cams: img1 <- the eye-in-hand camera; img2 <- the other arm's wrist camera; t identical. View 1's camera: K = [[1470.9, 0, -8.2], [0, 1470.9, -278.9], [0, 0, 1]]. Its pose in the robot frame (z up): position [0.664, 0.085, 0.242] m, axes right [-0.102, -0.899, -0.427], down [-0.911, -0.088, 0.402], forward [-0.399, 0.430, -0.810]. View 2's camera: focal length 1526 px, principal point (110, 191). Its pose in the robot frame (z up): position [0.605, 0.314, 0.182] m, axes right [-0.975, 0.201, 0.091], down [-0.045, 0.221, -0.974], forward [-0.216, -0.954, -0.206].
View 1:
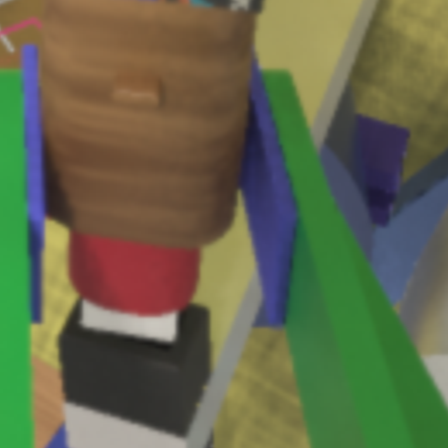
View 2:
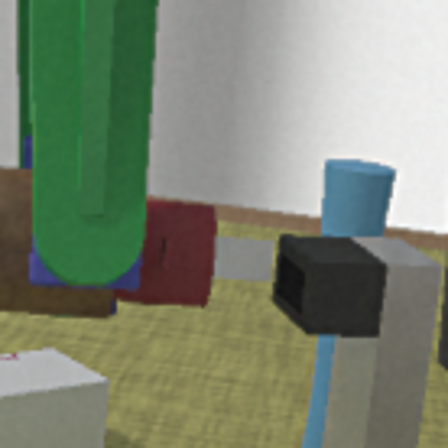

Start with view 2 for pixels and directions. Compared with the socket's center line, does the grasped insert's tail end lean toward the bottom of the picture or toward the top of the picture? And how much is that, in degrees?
3° up
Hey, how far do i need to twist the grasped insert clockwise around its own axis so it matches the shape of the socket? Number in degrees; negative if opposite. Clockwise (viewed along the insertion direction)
+14
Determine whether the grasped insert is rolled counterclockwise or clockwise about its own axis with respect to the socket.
Counterclockwise
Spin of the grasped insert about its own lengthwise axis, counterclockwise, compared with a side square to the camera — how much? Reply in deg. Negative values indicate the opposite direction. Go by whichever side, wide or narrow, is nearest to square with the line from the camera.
0
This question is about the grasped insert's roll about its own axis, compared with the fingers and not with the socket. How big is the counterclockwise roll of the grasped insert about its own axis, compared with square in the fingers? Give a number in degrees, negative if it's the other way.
-12
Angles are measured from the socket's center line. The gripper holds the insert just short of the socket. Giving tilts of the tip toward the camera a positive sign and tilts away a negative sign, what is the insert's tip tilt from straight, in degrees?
+7°
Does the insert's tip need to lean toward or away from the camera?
It needs to lean away from the camera.
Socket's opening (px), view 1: (133, 319)
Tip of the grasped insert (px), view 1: (130, 315)
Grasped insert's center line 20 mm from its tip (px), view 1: (139, 174)
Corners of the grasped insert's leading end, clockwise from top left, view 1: (90, 289), (176, 303), (171, 341), (84, 326)
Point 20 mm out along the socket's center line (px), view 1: (120, 174)
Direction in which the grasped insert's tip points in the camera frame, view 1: [0.00, 0.89, 0.46]
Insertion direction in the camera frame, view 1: [0.10, 0.91, 0.40]
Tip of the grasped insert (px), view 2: (264, 260)
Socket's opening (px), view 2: (290, 283)
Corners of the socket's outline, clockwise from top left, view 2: (281, 252), (305, 273), (300, 315), (276, 292)
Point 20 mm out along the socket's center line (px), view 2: (139, 278)
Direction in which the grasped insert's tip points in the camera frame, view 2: [0.99, 0.09, 0.10]
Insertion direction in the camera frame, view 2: [0.98, 0.05, 0.22]
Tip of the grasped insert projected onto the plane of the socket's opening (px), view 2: (290, 261)
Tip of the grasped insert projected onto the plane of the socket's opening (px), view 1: (132, 339)
